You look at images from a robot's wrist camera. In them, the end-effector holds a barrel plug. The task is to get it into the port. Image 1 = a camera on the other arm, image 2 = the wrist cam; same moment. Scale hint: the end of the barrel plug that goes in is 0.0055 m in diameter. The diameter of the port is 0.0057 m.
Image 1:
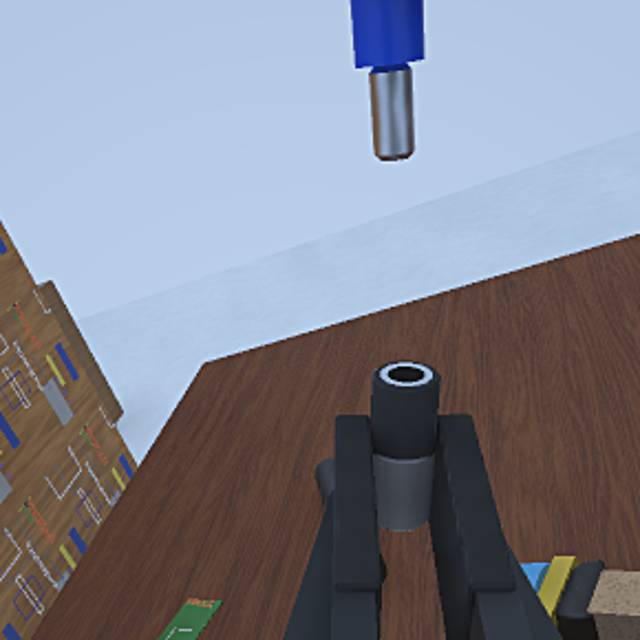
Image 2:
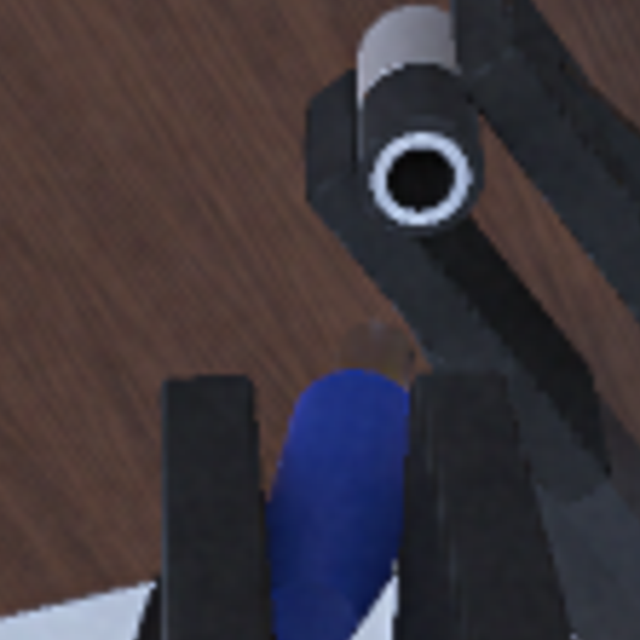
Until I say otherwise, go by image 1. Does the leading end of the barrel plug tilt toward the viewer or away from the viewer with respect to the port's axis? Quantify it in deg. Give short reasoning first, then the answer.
If it were straight, the barrel plug would be seen about 78° from end-on
It's seen about 82° from end-on
Its back end leans 82 - 78 = 4° away from the viewer, so its leading end points toward the viewer
Answer: 4° toward

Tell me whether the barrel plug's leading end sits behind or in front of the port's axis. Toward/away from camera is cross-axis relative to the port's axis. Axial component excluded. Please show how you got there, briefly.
Image 1: leading end at [395, 158], port at [406, 374]
Image 2: leading end at [376, 350], port at [420, 179]
Let g be the gap along the axis, d the offset away from image 1's camera, and s the offset to the right in image 1
s ≈ -2.9 mm
In image 1 it looks 28.0 mm out along the axis: 0.9 g + 0.43 d + 0.01 s = 28.0
In image 2 it looks 11.5 mm out along the axis: 0.41 g - 0.81 d - 0.43 s = 11.5
Solving: g = 29.9 mm, d = 2.5 mm
Answer: Behind

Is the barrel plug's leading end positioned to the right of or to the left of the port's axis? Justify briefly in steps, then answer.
Leading end at [395, 158], port at [406, 374]
Gap along the axis ≈ 29.9 mm
Pushed straight in, it lands at [387, 367]
Its miss has a component of 19.0 px to the left
Scale that way ≈ 6.58 px/mm
Offset = 19.0 / 6.58 = 2.9 mm
Answer: Left

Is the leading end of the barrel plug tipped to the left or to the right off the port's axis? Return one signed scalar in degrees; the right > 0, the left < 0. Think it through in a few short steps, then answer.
Leading end at [395, 158]
10 mm back along its center line: [390, 72]
If it were straight, that would be at [398, 72]
The difference has a component of 7.8 px to the left
At about 8.02 px/mm, that's 7.8 / 8.02 = 1.0 mm
Its back end leans asin(1.0 / 10) = 6° that way, so its leading end points to the right
Answer: 6

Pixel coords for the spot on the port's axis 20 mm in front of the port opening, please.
[413, 240]

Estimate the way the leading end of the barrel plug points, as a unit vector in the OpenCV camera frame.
[0.11, 0.84, 0.52]

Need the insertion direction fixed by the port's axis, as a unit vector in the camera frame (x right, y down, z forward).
[0.03, 0.80, 0.59]

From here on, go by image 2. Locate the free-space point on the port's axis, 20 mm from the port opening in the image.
[425, 291]

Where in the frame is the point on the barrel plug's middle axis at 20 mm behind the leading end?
[339, 498]

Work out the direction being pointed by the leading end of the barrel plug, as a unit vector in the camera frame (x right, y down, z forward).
[0.22, -0.61, 0.76]

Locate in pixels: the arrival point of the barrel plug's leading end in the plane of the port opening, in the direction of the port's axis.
[375, 175]

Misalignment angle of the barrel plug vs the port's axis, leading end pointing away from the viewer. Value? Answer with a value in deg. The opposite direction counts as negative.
1
